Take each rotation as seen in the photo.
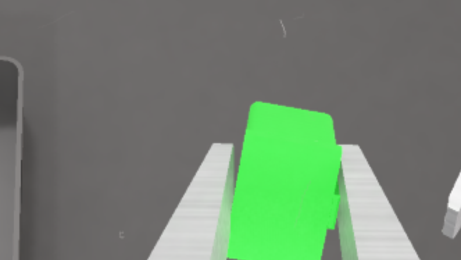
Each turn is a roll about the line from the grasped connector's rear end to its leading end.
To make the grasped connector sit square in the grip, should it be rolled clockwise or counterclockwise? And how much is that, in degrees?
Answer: 10° counterclockwise
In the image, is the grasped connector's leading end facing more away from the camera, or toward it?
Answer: Away
